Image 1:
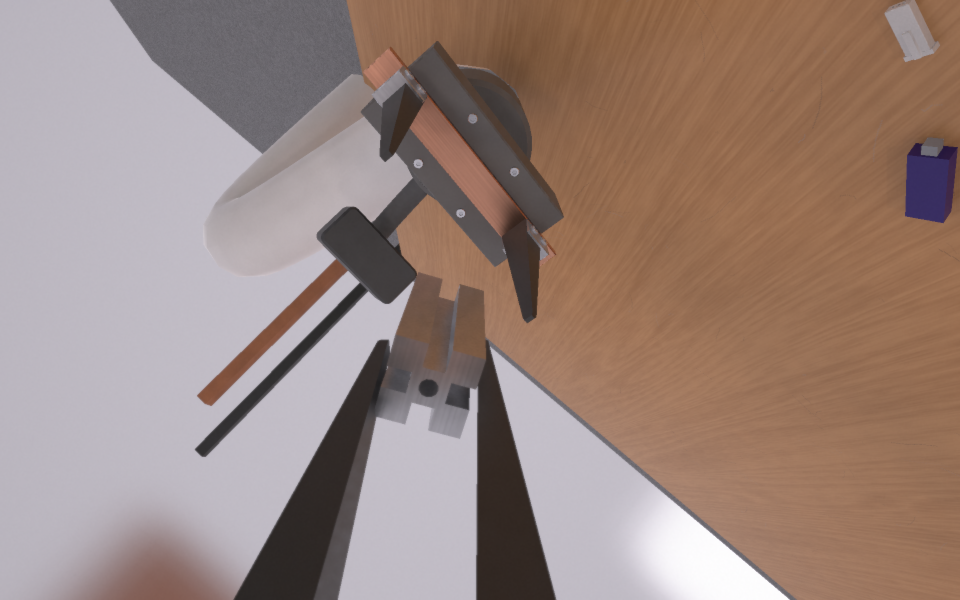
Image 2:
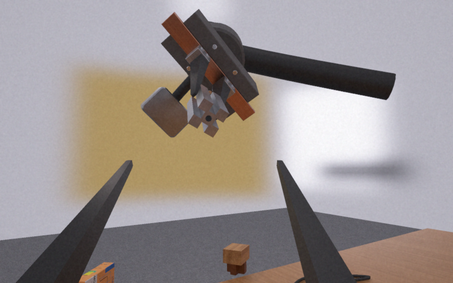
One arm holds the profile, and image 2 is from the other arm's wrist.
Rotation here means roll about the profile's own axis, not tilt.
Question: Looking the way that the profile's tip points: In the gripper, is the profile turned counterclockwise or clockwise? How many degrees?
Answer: clockwise, 17°
